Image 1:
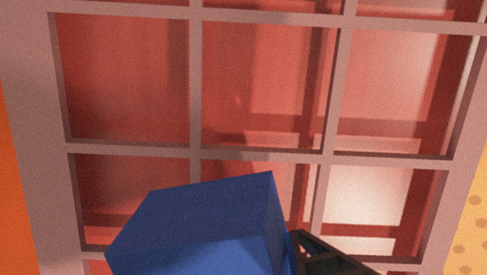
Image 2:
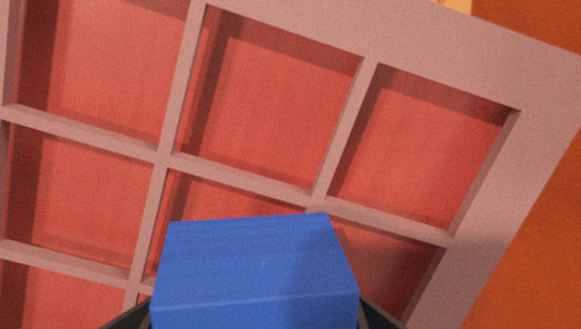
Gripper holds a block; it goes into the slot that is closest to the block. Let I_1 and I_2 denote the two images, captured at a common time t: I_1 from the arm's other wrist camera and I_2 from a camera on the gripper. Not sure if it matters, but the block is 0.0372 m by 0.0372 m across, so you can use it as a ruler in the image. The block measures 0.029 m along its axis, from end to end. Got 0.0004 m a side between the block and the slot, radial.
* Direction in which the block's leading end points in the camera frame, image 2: [-0.14, -0.40, 0.91]
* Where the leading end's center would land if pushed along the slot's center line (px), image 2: (255, 254)
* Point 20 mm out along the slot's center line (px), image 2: (207, 294)
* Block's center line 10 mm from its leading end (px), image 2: (254, 306)
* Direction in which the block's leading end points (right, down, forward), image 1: [0.13, -0.37, 0.92]

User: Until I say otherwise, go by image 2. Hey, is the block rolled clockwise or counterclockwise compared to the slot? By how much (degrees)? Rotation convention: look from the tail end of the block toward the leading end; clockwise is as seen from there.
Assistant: 17.7° counterclockwise

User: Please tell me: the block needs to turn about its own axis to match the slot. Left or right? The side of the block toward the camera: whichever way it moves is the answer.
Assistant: Right
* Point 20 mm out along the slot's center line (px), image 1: (259, 253)
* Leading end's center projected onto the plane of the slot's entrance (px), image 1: (227, 212)
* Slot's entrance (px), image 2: (220, 247)
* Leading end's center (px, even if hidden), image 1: (226, 232)
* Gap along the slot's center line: 10.9 mm

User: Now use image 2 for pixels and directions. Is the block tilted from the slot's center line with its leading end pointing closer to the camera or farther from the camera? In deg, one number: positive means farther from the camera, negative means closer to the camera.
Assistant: -0.3

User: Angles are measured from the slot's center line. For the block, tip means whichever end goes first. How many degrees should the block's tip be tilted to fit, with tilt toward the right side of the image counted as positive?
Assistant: 7.9°

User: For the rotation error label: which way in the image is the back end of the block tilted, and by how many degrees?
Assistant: Right, 7.9°
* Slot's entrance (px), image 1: (256, 212)
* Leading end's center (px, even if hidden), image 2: (251, 279)

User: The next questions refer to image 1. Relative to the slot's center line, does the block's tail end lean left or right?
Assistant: Left
